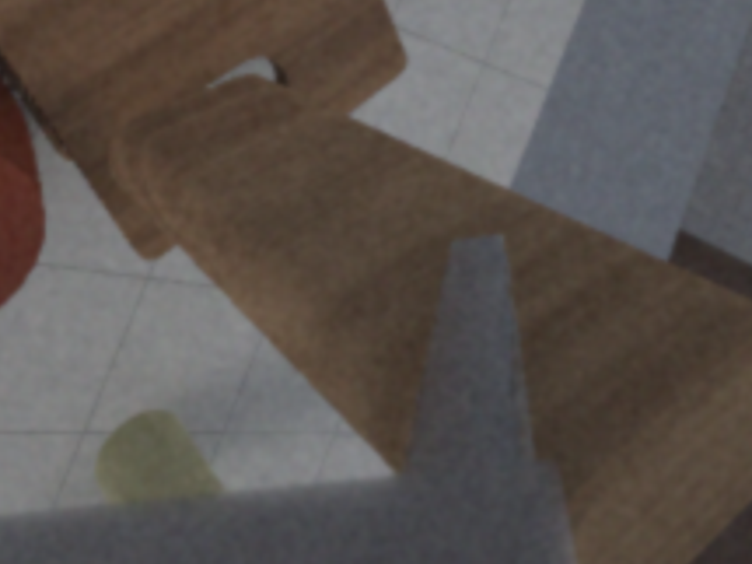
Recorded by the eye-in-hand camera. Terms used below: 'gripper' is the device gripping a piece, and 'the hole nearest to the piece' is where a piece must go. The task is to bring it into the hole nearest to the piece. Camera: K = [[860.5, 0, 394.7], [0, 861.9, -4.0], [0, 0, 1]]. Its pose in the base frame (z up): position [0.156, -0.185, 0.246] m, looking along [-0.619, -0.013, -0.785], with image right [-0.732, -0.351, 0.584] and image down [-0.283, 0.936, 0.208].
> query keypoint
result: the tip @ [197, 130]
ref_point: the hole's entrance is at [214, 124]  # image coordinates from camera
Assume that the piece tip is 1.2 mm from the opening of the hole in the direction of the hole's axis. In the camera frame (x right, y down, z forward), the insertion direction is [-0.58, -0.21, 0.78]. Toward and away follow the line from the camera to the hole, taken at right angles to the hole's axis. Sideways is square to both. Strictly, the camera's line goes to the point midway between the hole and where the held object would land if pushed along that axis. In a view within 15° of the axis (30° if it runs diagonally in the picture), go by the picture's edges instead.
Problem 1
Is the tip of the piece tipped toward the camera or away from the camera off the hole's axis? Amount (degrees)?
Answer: 6° away
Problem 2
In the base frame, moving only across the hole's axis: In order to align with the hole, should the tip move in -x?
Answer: Yes
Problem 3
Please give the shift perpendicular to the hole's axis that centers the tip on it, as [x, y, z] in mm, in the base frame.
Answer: [-4.2, -1.9, 0.0]
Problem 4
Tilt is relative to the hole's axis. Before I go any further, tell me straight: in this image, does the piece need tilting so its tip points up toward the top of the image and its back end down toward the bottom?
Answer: Yes
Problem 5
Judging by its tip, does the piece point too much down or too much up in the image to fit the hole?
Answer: down
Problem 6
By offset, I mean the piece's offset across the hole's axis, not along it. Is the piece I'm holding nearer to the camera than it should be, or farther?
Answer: It's nearer than it should be.
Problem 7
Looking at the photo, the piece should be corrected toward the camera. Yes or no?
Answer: No
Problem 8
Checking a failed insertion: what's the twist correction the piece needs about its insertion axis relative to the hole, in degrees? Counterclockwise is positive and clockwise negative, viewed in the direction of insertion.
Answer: 13°
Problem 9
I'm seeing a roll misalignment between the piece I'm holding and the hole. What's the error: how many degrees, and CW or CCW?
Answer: 13° CW
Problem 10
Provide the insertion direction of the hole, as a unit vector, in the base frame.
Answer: [0.00, 0.00, -1.00]
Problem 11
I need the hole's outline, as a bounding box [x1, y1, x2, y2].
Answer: [131, 58, 288, 192]
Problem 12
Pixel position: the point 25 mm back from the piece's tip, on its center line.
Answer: [241, 160]
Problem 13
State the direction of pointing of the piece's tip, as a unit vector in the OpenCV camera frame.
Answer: [-0.55, -0.12, 0.83]
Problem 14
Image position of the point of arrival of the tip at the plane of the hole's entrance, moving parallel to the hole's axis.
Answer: [195, 128]
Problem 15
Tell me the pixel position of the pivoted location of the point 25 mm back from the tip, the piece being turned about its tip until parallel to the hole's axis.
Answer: [246, 170]
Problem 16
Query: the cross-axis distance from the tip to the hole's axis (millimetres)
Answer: 4.6
